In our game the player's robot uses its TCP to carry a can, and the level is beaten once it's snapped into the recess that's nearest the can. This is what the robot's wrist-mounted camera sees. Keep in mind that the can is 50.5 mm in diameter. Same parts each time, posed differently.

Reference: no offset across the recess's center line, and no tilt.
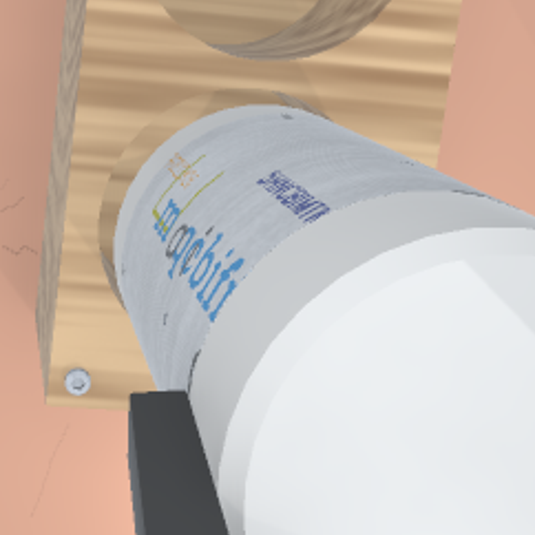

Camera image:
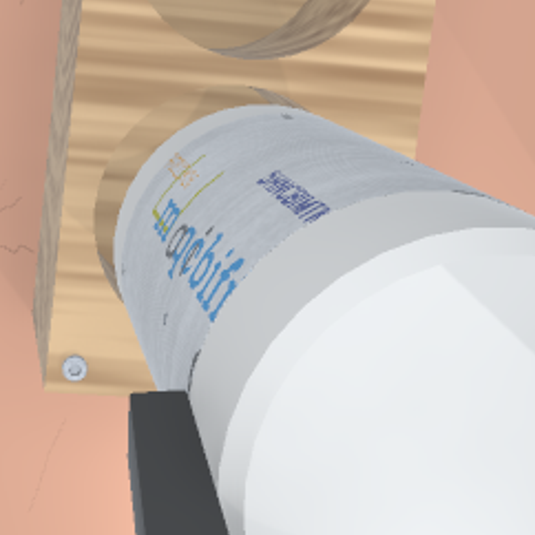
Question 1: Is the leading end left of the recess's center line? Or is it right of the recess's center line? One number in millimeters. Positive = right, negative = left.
-0.3
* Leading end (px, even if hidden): (254, 244)
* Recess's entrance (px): (227, 218)

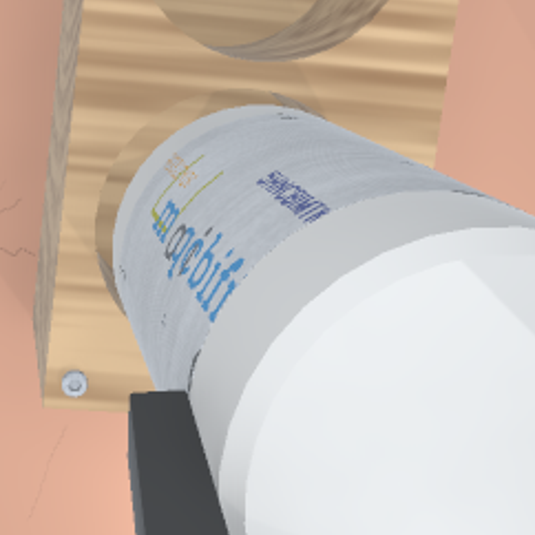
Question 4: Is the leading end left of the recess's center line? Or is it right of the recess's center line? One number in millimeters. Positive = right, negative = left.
0.3
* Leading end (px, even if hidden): (252, 244)
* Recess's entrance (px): (235, 228)

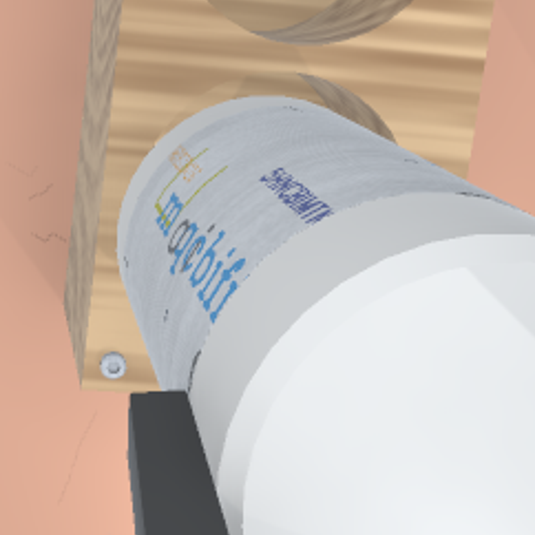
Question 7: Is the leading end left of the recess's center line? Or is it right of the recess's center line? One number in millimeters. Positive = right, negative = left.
-6.2
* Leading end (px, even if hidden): (257, 234)
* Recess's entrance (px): (274, 211)

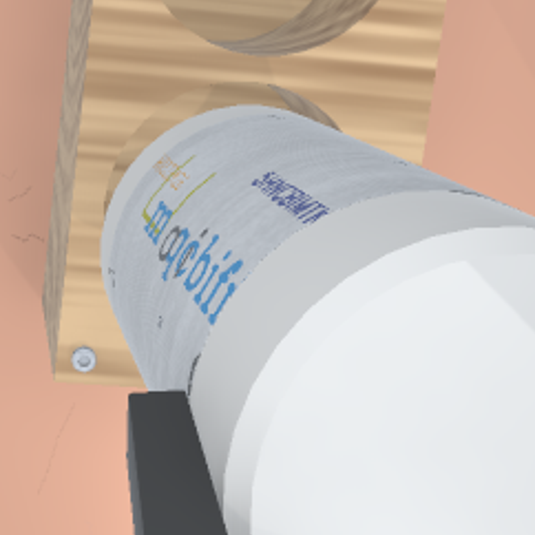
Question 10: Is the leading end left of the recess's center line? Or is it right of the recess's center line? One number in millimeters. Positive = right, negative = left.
-4.7
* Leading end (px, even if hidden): (240, 244)
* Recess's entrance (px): (236, 213)

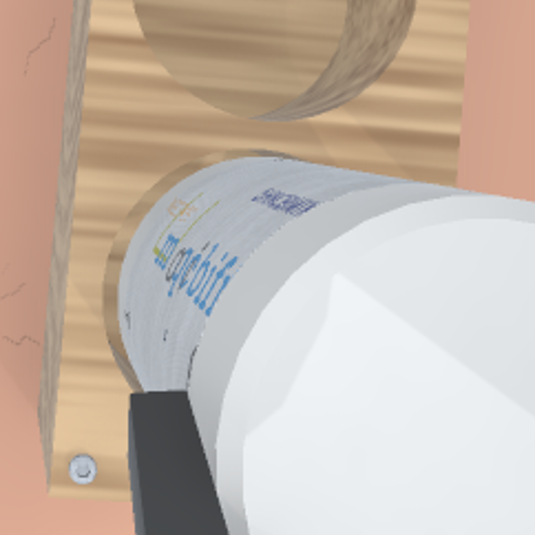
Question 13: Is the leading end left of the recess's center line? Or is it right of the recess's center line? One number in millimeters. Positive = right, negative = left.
1.1
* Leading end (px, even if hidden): (257, 298)
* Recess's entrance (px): (249, 297)

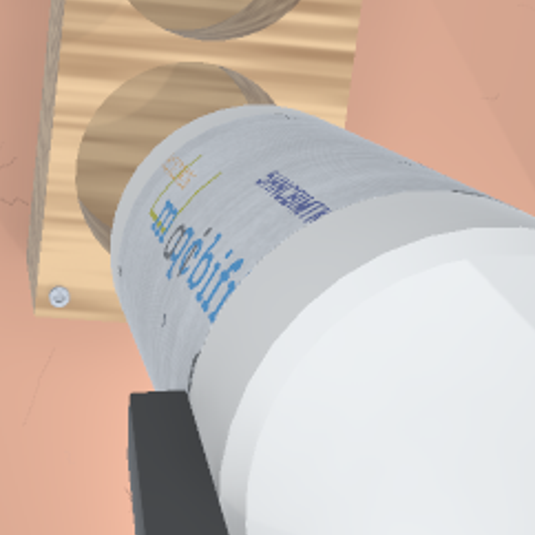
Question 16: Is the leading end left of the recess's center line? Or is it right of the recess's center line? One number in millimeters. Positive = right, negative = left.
-0.7
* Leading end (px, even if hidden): (250, 244)
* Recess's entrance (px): (187, 173)

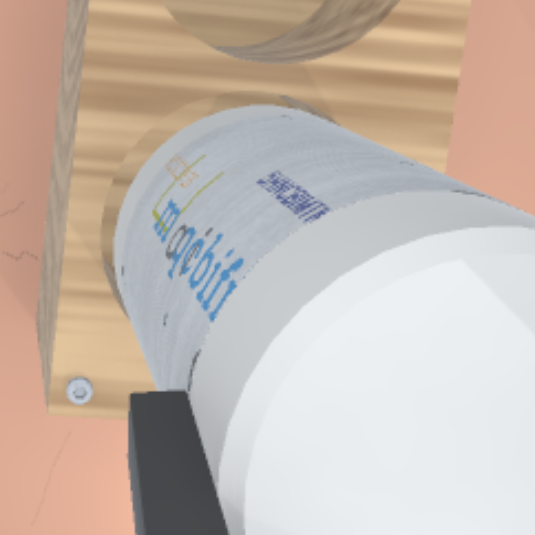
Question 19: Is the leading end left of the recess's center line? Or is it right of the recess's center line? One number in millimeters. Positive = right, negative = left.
-0.1
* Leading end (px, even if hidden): (254, 244)
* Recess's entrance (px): (243, 233)
